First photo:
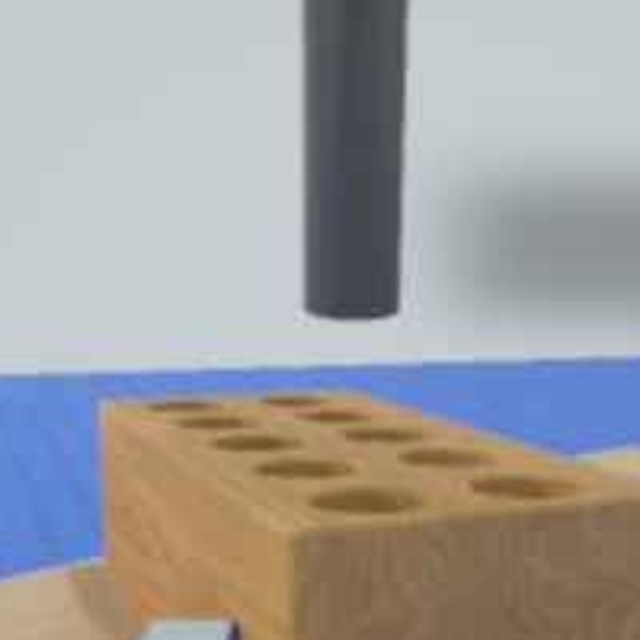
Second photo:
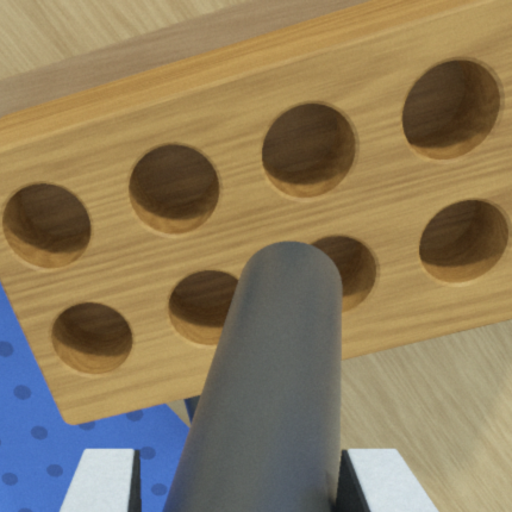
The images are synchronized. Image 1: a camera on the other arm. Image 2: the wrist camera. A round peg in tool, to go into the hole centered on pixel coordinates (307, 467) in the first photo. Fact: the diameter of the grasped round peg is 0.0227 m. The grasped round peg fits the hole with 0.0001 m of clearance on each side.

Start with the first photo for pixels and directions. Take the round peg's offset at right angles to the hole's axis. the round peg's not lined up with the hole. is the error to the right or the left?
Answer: to the right
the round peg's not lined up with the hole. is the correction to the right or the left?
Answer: to the left
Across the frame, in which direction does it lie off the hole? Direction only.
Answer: right
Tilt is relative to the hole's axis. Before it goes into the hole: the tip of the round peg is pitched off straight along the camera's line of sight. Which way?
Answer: Away from the lens
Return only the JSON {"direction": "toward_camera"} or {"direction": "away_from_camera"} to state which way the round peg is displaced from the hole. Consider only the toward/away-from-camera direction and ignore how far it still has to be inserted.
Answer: {"direction": "away_from_camera"}
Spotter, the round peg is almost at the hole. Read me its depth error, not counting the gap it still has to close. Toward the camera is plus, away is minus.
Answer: -27 mm
